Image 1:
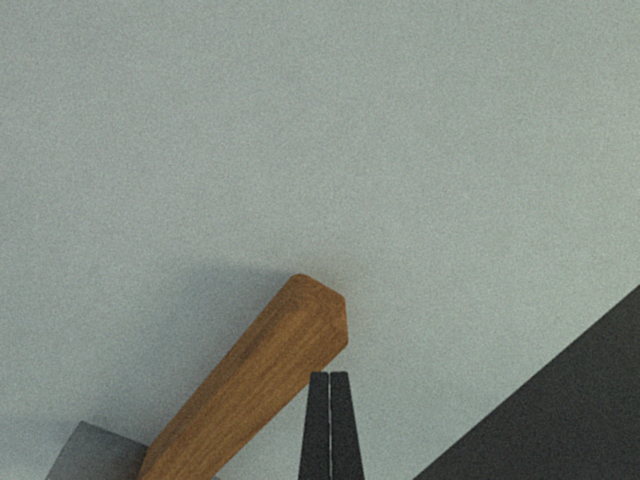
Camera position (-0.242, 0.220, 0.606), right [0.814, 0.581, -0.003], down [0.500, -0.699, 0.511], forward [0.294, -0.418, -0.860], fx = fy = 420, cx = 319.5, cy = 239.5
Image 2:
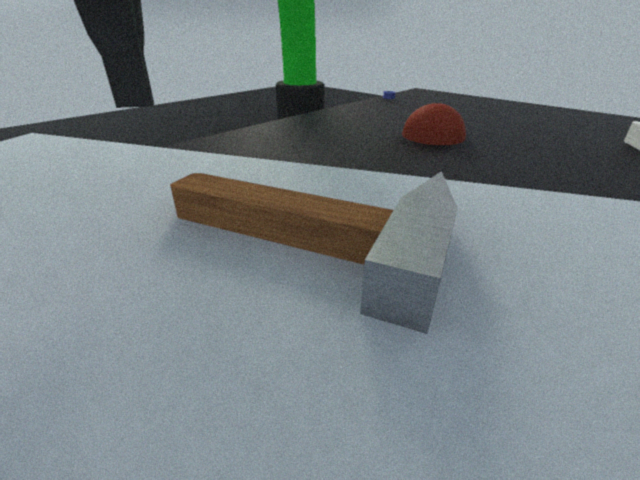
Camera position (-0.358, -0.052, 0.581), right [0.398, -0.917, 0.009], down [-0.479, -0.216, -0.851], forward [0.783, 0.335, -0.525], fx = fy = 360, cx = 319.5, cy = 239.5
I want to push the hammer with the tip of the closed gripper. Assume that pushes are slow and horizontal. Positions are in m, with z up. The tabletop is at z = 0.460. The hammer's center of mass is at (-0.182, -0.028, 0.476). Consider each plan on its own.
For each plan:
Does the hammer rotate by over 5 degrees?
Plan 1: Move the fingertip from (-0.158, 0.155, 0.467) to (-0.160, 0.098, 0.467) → No
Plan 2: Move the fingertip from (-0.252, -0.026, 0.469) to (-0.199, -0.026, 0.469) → No
